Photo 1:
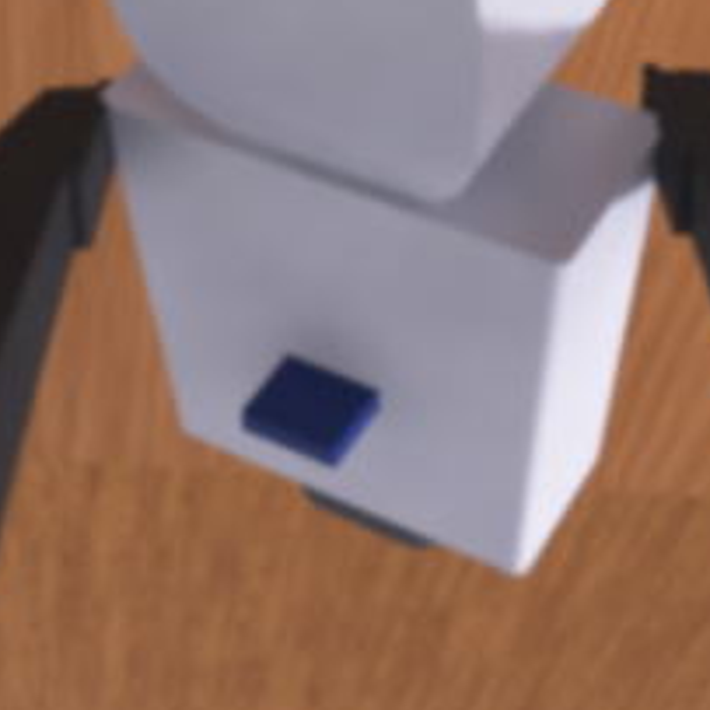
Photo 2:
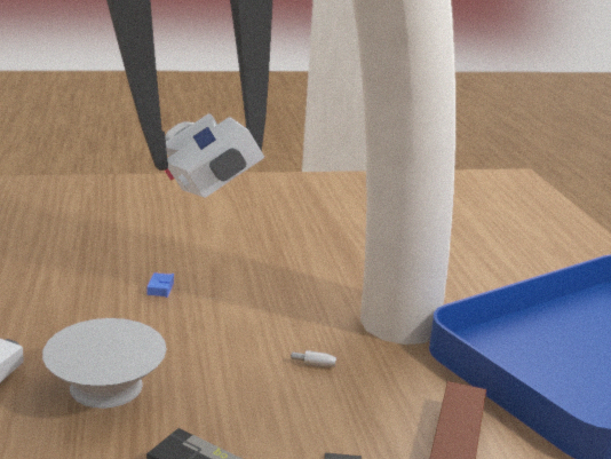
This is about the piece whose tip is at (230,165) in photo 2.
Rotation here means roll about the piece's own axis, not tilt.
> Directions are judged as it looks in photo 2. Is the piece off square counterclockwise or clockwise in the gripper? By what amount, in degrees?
30.1° counterclockwise
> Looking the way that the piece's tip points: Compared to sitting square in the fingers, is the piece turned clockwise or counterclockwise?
clockwise
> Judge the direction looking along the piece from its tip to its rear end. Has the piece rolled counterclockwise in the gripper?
yes
